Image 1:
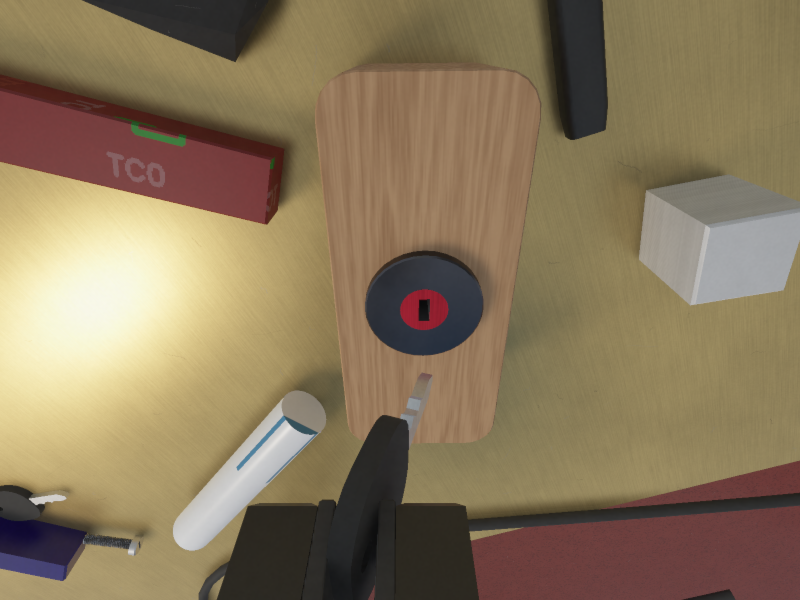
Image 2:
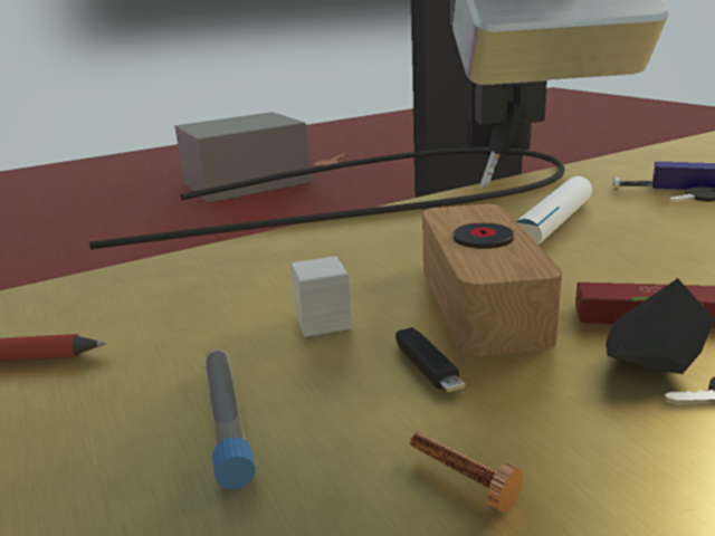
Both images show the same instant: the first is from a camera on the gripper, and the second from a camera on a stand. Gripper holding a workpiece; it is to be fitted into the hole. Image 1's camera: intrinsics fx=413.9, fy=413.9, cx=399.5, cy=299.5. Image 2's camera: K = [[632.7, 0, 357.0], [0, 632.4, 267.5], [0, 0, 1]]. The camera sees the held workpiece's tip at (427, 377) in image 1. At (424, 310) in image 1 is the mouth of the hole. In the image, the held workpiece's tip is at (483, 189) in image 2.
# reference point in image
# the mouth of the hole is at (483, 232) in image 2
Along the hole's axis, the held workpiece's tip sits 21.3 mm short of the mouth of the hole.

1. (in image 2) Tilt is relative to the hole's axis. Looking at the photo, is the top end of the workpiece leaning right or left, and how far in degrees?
Right, 18°
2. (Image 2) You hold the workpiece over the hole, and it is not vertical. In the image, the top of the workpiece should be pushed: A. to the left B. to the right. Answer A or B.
A
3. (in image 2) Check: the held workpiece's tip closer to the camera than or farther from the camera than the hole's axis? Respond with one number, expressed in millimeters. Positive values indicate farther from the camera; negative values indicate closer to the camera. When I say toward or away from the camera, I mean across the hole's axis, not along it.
3.1
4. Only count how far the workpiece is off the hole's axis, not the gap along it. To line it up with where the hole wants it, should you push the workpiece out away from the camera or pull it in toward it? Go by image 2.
Pull in
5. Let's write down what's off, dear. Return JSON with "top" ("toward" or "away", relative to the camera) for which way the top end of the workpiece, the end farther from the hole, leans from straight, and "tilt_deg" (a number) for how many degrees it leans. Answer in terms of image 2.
{"top": "away", "tilt_deg": 4}
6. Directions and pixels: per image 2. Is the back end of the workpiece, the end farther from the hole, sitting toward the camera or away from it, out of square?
Away from it
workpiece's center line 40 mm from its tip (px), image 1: (349, 567)
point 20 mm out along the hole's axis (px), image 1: (428, 361)
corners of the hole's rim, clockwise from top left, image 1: (418, 299), (430, 299), (429, 320), (418, 321)
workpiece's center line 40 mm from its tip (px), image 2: (511, 108)
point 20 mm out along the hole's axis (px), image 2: (484, 193)
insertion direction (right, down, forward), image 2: [0.06, 0.92, 0.39]
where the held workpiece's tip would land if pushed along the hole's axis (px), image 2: (482, 230)
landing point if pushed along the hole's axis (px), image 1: (422, 320)
